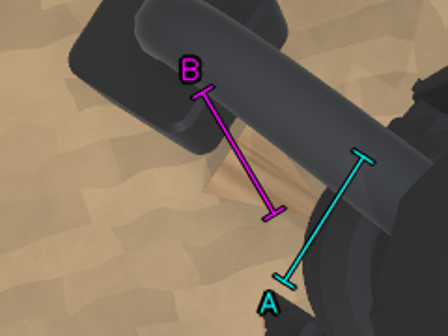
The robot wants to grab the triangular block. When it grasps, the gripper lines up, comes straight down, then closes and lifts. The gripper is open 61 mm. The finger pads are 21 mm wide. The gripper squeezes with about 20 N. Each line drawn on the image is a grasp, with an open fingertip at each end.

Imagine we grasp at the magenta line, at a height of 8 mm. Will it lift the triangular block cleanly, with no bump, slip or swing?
No.
